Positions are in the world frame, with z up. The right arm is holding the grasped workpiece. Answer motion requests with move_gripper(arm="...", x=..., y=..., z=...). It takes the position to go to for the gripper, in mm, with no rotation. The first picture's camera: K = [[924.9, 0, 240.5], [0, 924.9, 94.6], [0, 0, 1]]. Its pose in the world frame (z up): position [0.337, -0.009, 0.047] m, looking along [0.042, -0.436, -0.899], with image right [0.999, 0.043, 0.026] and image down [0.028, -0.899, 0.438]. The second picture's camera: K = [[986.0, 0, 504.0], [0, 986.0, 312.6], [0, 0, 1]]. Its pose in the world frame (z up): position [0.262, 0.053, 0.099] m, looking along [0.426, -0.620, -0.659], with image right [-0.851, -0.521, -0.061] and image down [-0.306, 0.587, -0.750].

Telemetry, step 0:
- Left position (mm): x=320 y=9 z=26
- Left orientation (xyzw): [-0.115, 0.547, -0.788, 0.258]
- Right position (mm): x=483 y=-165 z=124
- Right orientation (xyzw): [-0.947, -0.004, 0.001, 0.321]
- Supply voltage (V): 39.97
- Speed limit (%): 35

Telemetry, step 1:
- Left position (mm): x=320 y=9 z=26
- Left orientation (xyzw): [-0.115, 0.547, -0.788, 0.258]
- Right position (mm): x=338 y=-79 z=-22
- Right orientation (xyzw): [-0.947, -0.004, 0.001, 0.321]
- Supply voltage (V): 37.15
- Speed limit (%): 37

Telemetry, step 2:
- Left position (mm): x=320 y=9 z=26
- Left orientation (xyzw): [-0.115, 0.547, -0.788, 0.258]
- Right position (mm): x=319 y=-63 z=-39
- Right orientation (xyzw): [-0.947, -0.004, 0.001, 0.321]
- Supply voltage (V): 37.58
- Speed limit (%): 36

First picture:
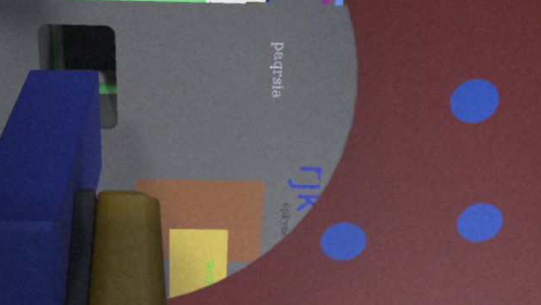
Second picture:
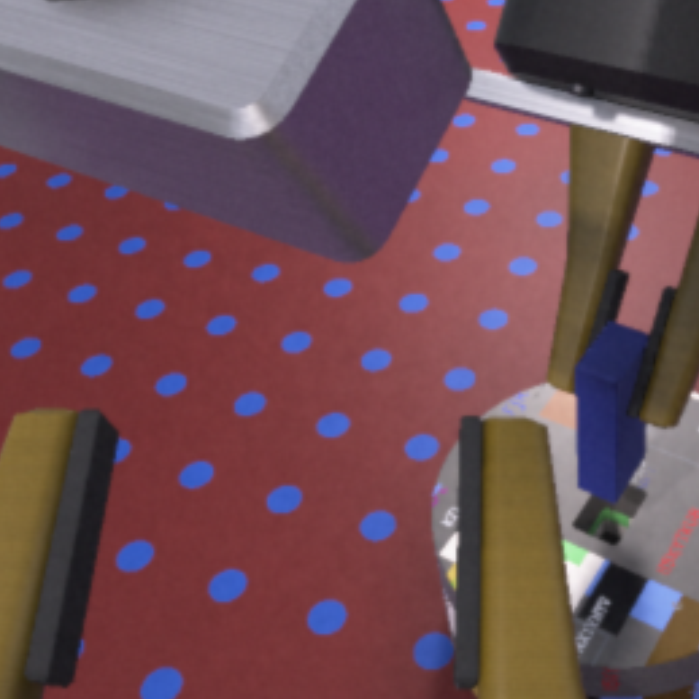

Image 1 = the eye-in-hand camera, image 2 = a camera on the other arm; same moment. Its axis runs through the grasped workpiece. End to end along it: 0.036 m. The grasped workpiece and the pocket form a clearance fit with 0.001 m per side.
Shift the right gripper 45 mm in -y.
move_gripper(arm="right", x=319, y=-108, z=-39)

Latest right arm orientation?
[-0.947, -0.004, 0.001, 0.321]
